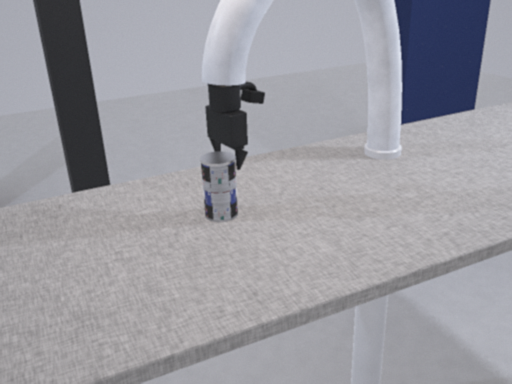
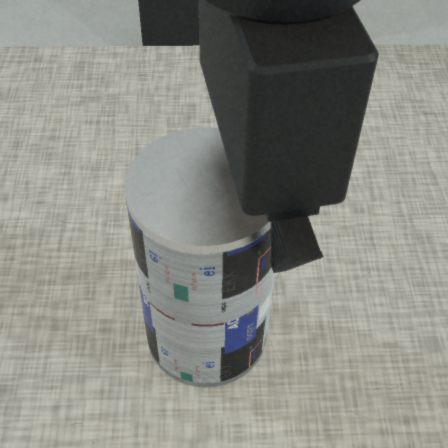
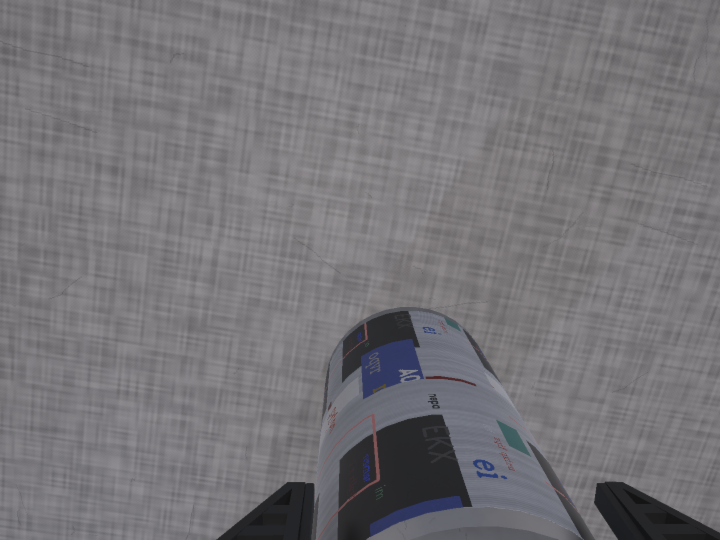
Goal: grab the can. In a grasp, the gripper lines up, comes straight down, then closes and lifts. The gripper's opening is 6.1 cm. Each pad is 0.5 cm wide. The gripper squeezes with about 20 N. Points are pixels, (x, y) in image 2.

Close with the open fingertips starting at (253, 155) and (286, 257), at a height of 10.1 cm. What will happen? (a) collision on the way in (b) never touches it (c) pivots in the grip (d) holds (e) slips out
e
